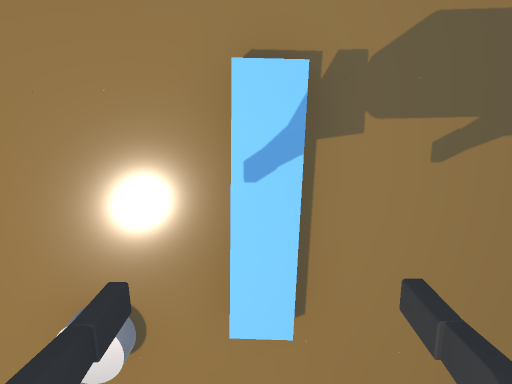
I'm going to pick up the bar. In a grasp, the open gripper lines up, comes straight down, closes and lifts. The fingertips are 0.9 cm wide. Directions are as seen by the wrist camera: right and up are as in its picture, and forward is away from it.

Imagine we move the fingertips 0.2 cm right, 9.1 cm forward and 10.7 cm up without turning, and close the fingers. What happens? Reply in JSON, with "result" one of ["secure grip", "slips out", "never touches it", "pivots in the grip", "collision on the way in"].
{"result": "secure grip"}

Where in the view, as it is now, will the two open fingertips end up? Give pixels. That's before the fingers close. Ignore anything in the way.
[190, 78] and [339, 74]

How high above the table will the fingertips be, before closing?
0.3 cm

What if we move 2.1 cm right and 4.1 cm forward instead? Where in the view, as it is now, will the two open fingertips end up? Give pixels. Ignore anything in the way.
[208, 270] and [407, 267]

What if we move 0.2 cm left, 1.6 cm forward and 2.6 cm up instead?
[141, 217] and [378, 213]

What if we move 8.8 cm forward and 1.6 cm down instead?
[185, 278] and [336, 276]

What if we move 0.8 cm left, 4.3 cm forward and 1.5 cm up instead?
[147, 235] and [342, 233]

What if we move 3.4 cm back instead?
[76, 342] and [463, 339]

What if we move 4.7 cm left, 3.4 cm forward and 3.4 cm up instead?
[53, 196] and [260, 192]

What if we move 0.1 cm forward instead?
[132, 296] and [398, 293]
